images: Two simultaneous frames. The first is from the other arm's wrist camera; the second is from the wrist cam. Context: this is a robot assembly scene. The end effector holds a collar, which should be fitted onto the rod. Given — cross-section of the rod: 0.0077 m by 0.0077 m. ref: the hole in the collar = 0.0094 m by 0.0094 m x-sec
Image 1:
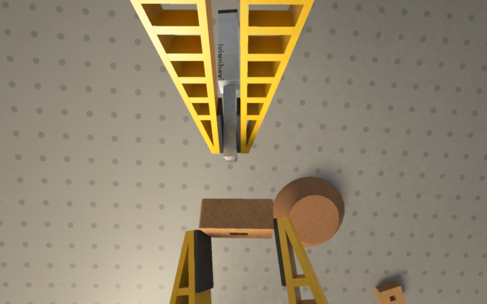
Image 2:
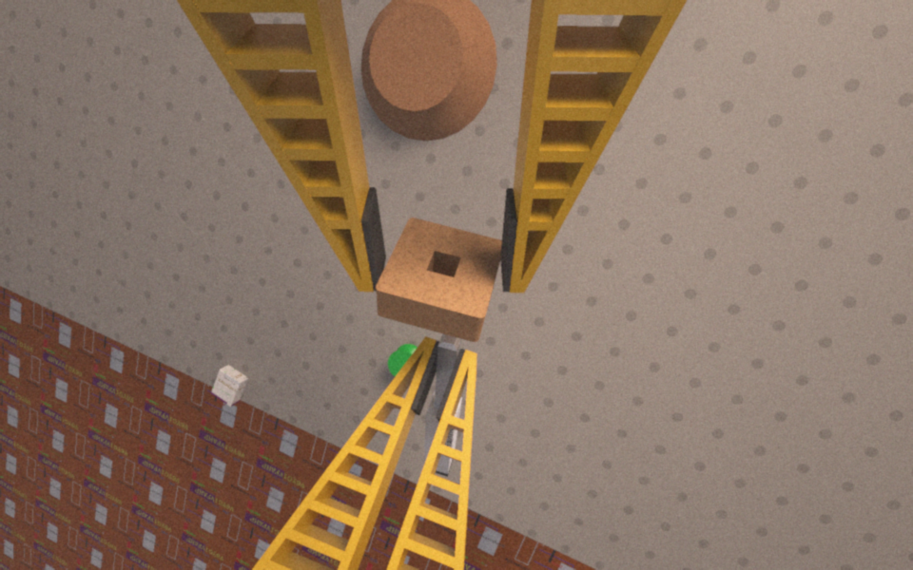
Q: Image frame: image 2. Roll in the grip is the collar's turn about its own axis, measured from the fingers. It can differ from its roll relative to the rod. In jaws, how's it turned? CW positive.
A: +14°
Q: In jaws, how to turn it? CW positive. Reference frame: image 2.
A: -14°
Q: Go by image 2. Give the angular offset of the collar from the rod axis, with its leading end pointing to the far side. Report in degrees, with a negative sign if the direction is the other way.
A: 4
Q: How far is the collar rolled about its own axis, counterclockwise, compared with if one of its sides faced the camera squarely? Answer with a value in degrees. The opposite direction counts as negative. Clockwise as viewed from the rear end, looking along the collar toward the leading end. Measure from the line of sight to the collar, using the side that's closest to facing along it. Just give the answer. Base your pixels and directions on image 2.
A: -10
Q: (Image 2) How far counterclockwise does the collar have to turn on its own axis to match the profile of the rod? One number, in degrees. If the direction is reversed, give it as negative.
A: -1
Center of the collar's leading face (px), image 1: (239, 207)
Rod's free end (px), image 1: (230, 161)
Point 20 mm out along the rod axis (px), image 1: (231, 194)
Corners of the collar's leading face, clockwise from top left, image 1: (200, 198), (273, 198), (271, 214), (214, 213)
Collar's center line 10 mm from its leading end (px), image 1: (239, 225)
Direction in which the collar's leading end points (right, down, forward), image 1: [0.02, -0.90, 0.43]
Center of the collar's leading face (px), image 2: (440, 290)
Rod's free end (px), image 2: (450, 338)
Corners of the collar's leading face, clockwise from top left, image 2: (408, 244), (498, 267), (477, 343), (375, 315)
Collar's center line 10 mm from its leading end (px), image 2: (443, 272)
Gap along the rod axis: 0.0273 m
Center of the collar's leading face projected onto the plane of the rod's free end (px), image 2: (438, 336)
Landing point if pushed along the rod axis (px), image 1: (238, 160)
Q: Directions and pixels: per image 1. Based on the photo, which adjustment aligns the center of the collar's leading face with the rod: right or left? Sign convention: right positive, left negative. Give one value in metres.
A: -0.0047
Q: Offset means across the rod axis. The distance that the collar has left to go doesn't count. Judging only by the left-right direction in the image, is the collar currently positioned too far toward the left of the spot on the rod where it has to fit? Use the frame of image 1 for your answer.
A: No
